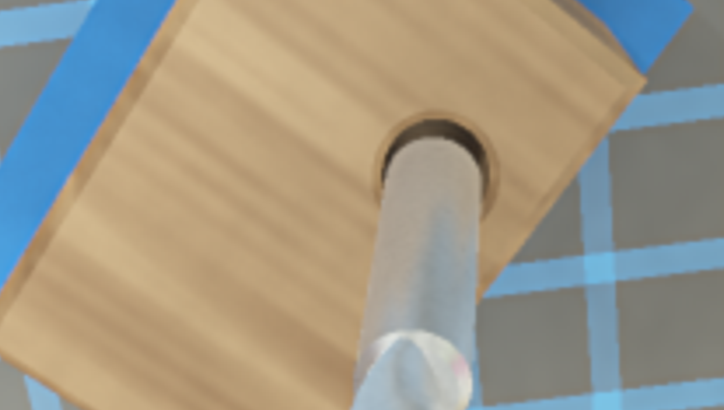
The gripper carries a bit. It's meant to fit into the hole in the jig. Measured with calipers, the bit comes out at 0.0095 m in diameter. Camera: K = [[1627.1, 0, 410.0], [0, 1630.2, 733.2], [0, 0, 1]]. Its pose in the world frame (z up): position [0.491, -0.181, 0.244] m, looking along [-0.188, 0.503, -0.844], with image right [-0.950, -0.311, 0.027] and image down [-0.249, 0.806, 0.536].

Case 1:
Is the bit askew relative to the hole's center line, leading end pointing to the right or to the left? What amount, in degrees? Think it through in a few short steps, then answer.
Leading end at (433, 182)
30 mm back along its center line: (419, 321)
If it were straight, that would be at (447, 272)
The difference has a component of 28.0 px to the left
At about 11.87 px/mm, that's 28.0 / 11.87 = 2.4 mm
Its rear end leans asin(2.4 / 30) = 5° that way, so its leading end points to the right
Answer: 5° right
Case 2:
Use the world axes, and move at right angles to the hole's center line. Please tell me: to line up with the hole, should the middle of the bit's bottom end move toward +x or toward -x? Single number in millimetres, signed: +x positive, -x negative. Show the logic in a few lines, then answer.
Move to the right ≈ 0.6 mm, along [-0.95, -0.31, 0.00]
Move toward the bottom of the picture ≈ 1.5 mm, along [-0.31, 0.95, 0.00]
x: 0.6 × -0.95 + 1.5 × -0.31 = -1.0 mm
Answer: -1.0
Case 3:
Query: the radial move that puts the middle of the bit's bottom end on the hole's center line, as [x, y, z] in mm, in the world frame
[-1.0, 1.3, 0.0]
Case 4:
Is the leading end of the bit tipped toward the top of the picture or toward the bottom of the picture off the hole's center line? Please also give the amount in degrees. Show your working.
Leading end at (433, 182)
30 mm back along its center line: (419, 321)
If it were straight, that would be at (447, 272)
The difference has a component of 50.3 px toward the bottom of the picture
At about 11.75 px/mm, that's 50.3 / 11.75 = 4.3 mm
Its rear end leans asin(4.3 / 30) = 8° that way, so its leading end points toward the top of the picture
Answer: 8° up
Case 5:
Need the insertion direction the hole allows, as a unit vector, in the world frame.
[0.00, 0.00, -1.00]
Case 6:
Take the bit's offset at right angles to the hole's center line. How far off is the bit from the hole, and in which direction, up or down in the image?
1.5 mm up
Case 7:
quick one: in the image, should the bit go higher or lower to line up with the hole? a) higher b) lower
b
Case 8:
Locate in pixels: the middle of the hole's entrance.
(436, 177)
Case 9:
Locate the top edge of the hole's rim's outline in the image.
(436, 120)
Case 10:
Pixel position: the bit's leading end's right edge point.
(472, 182)
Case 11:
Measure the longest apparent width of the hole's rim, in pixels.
112
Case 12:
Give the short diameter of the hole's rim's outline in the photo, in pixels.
108
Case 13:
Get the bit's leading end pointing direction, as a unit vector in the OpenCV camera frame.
[0.05, -0.65, 0.76]
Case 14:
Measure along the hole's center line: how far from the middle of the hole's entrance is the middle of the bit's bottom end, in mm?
Hard to tell from nearly end-on: roughly 6 to 24 mm. A side view would settle it.
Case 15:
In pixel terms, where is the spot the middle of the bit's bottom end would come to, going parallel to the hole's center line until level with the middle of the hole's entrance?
(430, 162)
